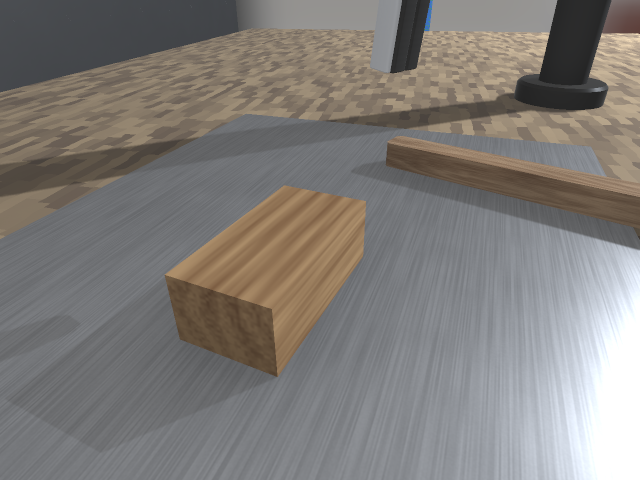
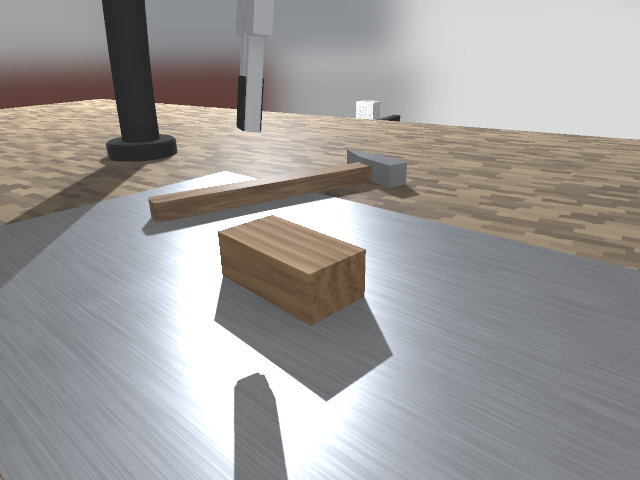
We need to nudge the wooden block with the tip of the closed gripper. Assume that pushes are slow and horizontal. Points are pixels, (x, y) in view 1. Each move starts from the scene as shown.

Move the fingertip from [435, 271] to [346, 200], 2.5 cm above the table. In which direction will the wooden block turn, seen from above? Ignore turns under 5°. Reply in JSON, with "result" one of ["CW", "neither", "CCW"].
{"result": "CCW"}

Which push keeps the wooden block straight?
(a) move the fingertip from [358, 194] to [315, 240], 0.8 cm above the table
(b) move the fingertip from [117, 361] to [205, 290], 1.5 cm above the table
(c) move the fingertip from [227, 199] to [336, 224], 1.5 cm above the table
(a)

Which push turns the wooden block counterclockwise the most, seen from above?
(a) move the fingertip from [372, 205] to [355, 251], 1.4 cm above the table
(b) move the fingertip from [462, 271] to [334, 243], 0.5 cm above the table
(b)

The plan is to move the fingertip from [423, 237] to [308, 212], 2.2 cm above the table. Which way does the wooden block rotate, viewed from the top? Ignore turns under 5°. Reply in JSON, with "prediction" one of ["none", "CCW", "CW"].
{"prediction": "CCW"}

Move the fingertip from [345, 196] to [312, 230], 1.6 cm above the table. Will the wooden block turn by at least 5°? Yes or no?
No

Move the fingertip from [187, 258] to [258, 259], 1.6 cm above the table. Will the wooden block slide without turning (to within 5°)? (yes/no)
yes

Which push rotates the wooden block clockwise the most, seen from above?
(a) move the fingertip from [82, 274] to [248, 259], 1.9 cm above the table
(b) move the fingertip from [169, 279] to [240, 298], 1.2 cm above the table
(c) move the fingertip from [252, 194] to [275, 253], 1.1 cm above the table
(c)

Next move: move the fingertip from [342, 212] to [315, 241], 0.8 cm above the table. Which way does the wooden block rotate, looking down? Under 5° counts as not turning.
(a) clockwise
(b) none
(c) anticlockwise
b
